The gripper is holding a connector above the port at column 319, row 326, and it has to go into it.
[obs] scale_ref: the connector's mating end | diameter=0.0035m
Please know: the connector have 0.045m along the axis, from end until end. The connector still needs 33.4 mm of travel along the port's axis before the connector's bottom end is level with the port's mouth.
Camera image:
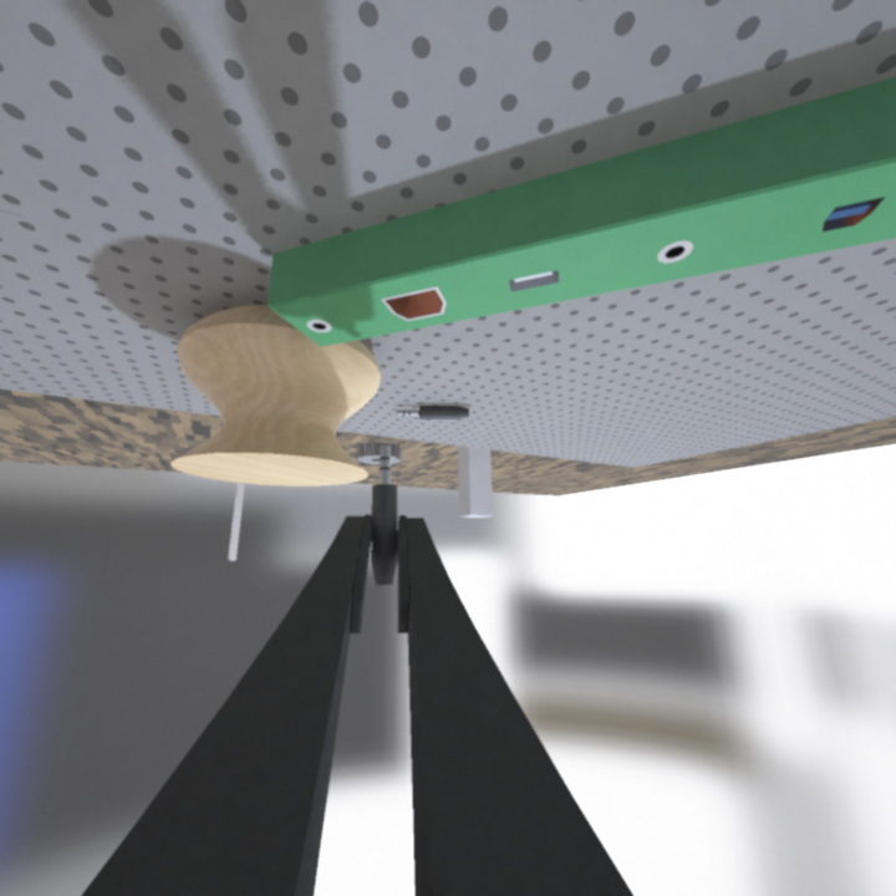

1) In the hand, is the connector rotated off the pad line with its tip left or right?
Left
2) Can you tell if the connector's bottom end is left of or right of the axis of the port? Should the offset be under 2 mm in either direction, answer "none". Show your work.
Tip at (385, 446), port at (319, 326)
Gap along the axis ≈ 33.4 mm
Pushed straight in, it lands at (387, 357)
Its miss has a component of 69.2 px right
Scale that way ≈ 3.04 px/mm
Offset = 69.2 / 3.04 = 22.8 mm
Answer: Right
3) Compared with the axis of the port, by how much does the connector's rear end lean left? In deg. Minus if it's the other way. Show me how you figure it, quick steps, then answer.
Tip at (385, 446)
30 mm back along its center line: (384, 535)
If it were straight, that would be at (382, 535)
The difference has a component of 1.7 px right
At about 3.1 px/mm, that's 1.7 / 3.1 = 0.5 mm
Its rear end leans asin(0.5 / 30) = 1° that way, so its tip points left
Answer: -1
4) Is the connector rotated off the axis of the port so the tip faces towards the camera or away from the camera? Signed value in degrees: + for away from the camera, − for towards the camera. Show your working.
If it were straight, the connector would be seen about 76° from end-on
It's seen about 74° from end-on
Its rear end leans 76 - 74 = 2° towards the camera, so its tip points away from the camera
Answer: 2
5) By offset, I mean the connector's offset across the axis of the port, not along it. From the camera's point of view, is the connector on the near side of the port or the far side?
The far side.
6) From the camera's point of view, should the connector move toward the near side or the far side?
Toward the near side.
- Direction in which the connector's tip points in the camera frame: [-0.04, -0.96, 0.28]
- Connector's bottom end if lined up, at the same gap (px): (311, 428)
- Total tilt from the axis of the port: 3°
